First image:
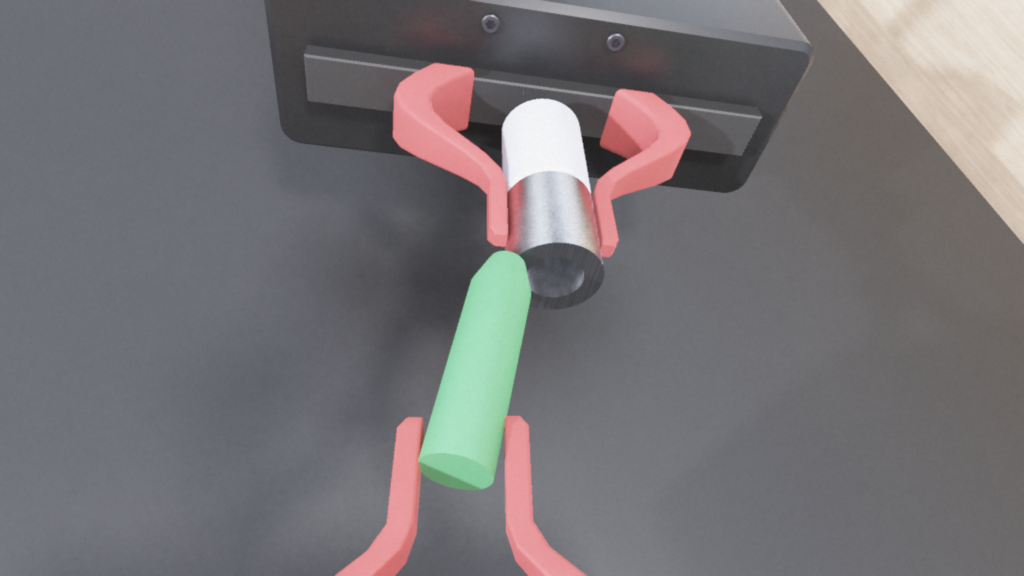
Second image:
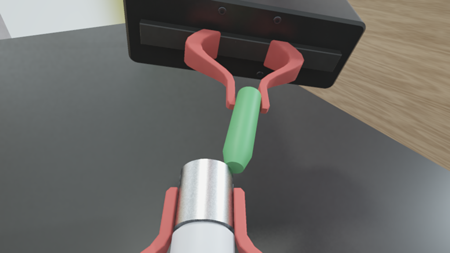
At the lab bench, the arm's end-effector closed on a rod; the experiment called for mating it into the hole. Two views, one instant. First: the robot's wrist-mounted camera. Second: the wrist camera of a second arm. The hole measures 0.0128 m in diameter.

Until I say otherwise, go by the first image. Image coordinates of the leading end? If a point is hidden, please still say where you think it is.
(507, 264)

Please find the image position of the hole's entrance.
(554, 278)

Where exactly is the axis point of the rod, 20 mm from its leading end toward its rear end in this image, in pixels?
(488, 339)

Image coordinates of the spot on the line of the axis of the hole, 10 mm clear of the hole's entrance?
(558, 313)

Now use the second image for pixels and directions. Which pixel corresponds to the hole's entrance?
(206, 174)

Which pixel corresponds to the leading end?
(234, 167)

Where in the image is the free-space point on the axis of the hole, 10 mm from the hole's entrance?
(207, 155)

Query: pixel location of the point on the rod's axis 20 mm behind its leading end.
(241, 132)

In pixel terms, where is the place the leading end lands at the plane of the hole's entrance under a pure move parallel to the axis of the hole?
(234, 169)

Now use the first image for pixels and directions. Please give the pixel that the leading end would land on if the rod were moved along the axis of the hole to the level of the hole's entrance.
(507, 261)

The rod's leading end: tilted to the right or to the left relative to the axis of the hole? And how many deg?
right, 11 degrees

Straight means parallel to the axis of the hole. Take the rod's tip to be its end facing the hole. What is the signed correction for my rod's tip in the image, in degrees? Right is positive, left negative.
-11°

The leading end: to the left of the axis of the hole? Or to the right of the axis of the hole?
left

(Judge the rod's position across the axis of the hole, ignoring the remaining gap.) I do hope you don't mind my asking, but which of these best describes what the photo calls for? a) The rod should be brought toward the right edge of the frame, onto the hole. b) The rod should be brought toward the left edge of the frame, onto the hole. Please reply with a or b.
a

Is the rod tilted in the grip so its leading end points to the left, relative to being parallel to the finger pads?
no

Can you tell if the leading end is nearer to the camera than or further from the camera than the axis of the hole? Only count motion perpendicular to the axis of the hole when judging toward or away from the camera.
nearer

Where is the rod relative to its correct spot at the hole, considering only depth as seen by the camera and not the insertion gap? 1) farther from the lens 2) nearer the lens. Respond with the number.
2
